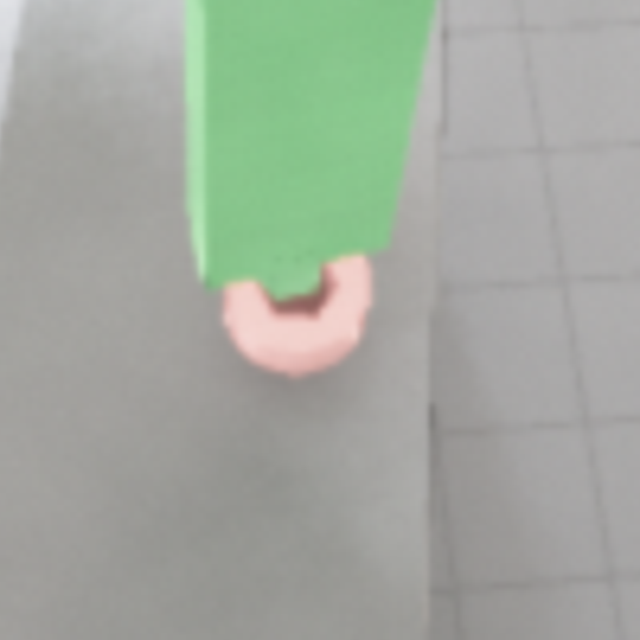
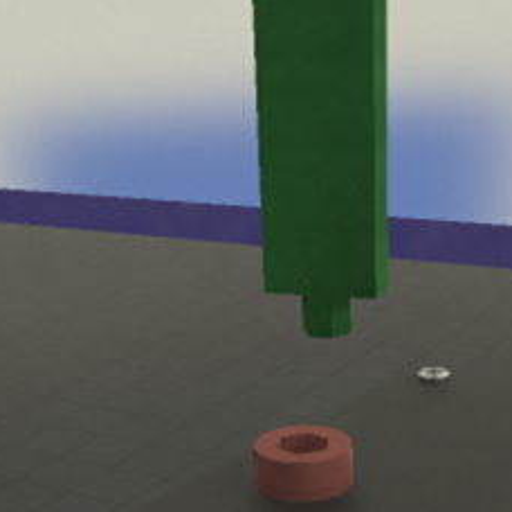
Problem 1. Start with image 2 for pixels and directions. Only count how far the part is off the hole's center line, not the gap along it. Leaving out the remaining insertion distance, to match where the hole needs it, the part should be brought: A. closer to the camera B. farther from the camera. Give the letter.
A
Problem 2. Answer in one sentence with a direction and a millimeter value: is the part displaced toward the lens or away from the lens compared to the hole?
It is displaced 3.0 mm away from the lens.
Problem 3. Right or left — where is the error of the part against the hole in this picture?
Right
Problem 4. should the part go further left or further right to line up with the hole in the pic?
further left
